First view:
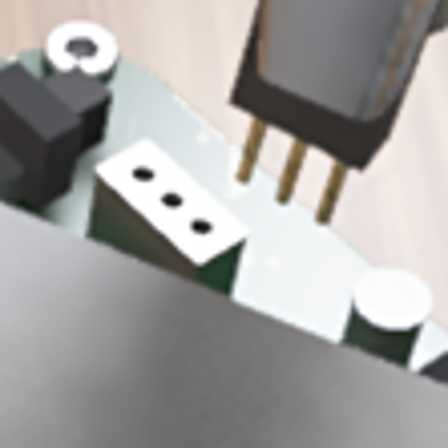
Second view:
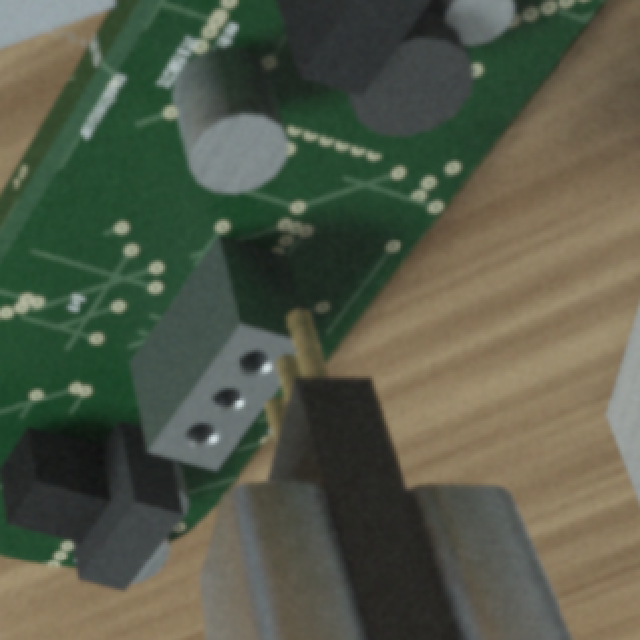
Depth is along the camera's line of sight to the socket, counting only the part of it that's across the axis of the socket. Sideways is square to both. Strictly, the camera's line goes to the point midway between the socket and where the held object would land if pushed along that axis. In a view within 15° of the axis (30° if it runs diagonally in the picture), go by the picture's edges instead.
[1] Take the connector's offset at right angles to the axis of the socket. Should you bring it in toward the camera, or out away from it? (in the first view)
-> Out away from it
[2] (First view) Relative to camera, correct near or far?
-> Far
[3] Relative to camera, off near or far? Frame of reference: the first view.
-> Near
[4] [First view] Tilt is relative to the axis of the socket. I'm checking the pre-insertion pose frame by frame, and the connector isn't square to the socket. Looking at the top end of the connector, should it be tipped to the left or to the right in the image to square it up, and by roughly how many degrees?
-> To the left, about 3°
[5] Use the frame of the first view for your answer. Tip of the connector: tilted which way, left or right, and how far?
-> 3° to the left
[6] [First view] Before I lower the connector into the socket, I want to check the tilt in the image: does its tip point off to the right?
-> No
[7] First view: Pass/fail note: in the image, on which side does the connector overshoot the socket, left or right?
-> Right
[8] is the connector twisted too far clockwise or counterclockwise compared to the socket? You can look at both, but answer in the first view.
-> counterclockwise
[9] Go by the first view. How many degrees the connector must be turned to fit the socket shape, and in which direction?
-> 19° clockwise
